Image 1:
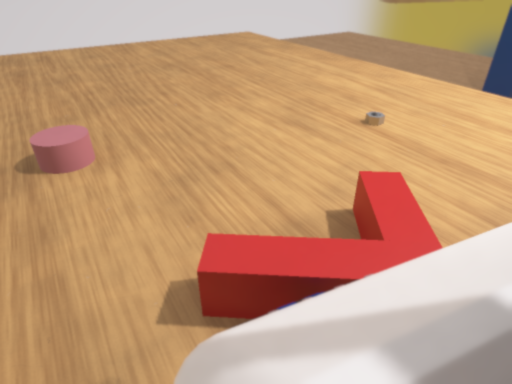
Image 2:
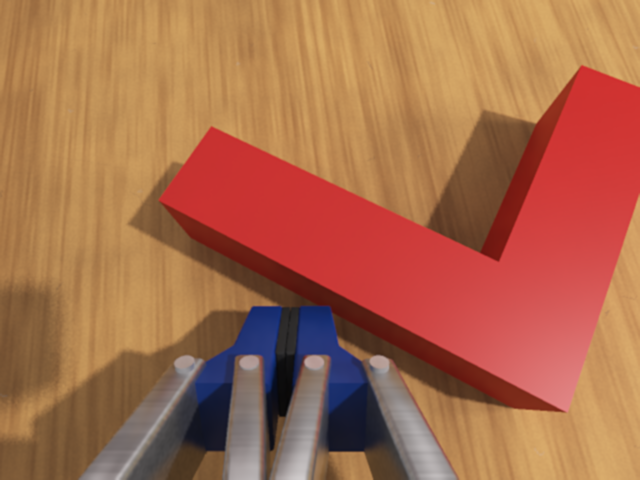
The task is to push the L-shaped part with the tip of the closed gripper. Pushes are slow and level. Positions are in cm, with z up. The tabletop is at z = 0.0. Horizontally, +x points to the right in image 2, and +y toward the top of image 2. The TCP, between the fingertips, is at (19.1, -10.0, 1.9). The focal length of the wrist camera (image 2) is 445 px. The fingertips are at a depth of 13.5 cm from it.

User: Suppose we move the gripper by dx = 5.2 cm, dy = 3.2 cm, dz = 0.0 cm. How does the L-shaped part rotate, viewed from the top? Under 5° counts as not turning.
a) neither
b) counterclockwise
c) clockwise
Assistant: a
